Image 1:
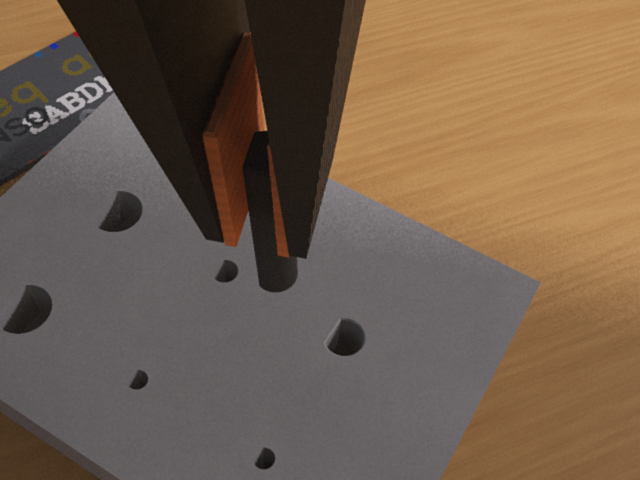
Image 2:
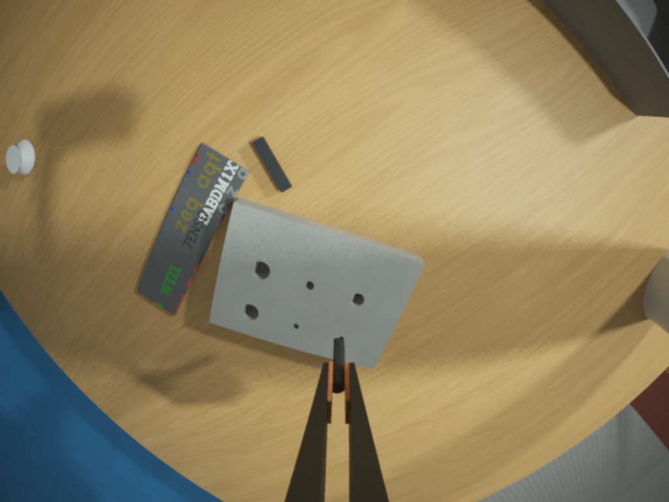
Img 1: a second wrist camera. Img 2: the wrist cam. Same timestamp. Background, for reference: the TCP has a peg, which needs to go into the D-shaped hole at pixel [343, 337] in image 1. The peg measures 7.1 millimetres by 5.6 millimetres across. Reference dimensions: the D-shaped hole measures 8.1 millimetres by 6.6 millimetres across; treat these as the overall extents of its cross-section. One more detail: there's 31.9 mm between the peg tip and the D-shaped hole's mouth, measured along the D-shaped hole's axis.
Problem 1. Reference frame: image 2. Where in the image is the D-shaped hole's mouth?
x=357, y=299

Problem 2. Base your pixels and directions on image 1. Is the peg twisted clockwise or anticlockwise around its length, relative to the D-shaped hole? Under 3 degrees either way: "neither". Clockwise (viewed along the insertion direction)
anticlockwise

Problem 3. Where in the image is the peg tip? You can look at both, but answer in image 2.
x=337, y=342

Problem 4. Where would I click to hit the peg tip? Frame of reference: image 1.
x=276, y=274

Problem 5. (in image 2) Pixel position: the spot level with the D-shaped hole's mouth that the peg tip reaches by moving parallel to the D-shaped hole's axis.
x=336, y=311

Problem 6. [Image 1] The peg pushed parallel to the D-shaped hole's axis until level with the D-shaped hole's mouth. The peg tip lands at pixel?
x=277, y=358

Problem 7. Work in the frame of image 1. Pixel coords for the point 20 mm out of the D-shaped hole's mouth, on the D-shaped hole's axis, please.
x=351, y=286

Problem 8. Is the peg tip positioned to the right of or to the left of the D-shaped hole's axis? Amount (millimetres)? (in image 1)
left, 12.9 mm

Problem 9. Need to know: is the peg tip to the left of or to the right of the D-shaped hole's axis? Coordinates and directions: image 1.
left

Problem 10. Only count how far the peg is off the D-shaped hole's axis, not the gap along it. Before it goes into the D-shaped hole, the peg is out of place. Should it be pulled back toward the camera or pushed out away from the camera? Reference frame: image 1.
Pushed out

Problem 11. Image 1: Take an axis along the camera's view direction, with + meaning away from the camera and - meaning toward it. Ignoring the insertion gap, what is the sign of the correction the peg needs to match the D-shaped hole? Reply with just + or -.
+

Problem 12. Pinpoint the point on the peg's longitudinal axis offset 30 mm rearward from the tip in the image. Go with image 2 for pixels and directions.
x=336, y=384

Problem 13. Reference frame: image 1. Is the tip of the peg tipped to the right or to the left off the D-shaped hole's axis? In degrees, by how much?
right, 2.1 degrees

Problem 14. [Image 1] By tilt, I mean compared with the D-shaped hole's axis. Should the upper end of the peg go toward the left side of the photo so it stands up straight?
No

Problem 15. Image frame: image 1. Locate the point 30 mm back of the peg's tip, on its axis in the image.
x=264, y=162

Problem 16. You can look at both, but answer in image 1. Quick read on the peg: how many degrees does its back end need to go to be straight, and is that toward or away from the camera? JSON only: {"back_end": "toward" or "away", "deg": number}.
{"back_end": "away", "deg": 3.0}

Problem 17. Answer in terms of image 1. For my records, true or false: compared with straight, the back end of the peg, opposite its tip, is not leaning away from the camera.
True

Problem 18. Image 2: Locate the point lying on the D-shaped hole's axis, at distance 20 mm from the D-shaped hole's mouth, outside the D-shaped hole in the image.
x=359, y=317
